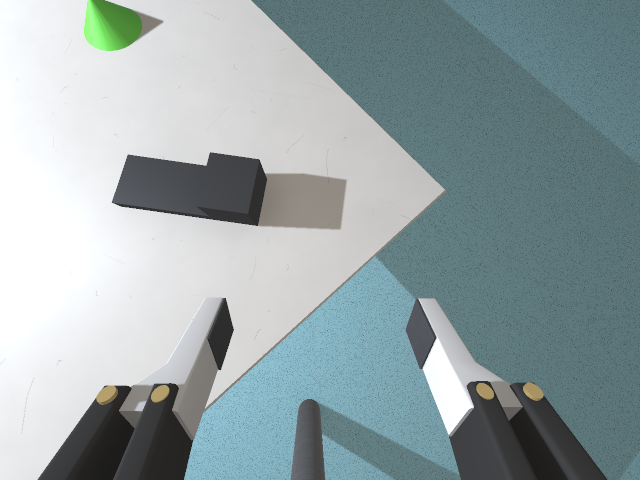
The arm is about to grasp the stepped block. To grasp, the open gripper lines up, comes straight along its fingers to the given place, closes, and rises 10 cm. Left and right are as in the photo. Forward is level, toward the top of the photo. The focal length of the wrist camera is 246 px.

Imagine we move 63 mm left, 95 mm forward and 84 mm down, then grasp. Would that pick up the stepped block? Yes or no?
Yes
